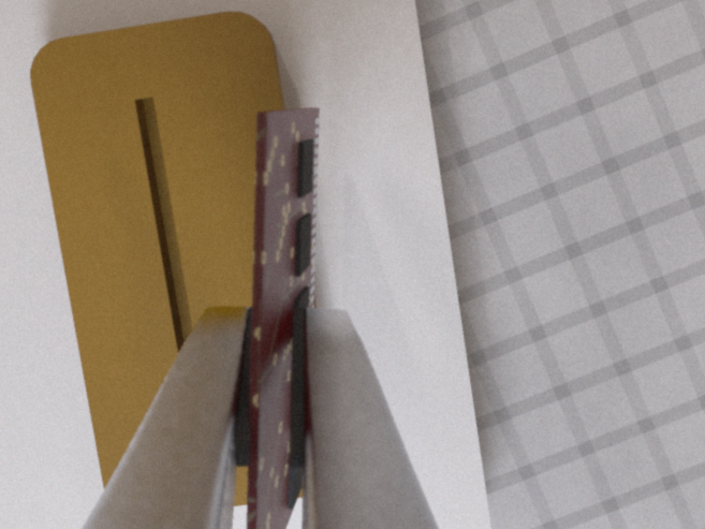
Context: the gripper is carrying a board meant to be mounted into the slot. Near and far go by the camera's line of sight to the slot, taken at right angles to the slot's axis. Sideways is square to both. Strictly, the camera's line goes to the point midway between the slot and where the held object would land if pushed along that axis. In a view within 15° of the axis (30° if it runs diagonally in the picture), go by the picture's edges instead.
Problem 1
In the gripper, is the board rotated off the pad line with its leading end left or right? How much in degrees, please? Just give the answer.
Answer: right, 13°

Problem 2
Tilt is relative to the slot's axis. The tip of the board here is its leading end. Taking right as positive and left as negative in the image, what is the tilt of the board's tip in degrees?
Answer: 10°

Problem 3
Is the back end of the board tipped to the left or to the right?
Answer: left

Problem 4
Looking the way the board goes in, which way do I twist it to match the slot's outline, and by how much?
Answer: Counterclockwise, 10°

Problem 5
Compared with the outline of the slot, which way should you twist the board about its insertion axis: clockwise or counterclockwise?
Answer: Twist it counterclockwise.

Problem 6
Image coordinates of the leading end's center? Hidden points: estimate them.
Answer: [310, 289]

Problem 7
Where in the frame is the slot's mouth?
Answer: [174, 279]

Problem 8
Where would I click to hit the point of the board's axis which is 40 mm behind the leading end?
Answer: [255, 364]

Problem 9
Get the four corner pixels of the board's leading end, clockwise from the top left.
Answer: [311, 115], [319, 115], [309, 461], [301, 460]

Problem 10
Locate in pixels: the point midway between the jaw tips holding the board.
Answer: [276, 313]

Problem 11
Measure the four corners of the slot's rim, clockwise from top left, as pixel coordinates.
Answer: [134, 99], [153, 96], [213, 454], [195, 457]

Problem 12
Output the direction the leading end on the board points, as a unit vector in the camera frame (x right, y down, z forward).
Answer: [0.20, -0.03, 0.98]

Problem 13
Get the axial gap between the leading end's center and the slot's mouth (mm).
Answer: 2.4 mm

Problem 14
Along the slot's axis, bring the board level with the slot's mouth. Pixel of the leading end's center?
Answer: [311, 286]

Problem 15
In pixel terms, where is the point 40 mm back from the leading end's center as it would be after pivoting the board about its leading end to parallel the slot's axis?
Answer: [302, 375]
